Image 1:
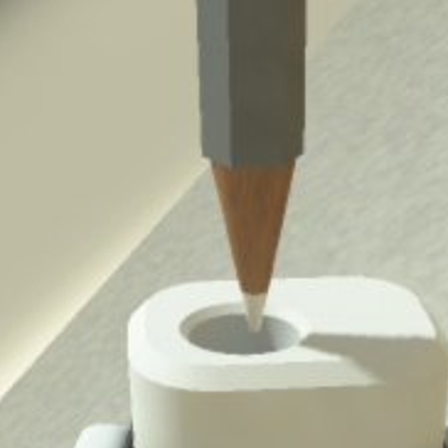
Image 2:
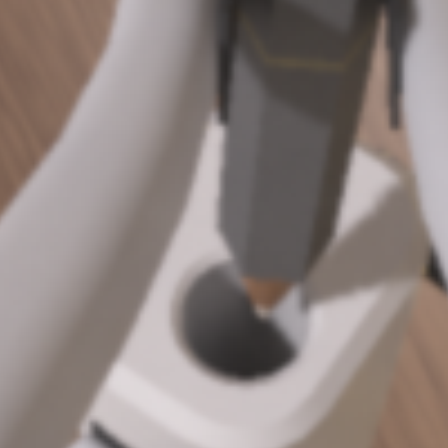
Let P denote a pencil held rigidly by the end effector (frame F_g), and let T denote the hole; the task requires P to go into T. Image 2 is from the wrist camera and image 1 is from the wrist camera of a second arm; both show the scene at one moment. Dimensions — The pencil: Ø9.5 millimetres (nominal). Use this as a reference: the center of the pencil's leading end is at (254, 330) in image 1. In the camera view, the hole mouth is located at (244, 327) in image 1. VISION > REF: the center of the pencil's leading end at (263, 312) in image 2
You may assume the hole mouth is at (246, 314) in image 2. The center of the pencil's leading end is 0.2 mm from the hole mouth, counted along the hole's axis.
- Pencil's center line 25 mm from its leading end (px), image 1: (252, 70)
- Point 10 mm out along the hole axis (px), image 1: (243, 231)
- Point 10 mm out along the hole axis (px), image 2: (251, 269)
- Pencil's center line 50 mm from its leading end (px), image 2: (304, 32)
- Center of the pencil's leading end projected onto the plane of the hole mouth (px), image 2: (263, 313)
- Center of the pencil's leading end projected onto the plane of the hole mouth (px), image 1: (254, 331)
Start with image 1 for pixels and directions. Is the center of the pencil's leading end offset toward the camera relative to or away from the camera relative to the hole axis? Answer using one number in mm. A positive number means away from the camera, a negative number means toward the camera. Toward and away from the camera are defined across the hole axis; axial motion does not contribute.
-1.1
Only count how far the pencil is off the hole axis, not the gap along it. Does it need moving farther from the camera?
Yes.
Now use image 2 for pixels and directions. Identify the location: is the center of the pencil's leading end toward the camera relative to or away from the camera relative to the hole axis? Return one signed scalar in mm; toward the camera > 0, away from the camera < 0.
-0.3
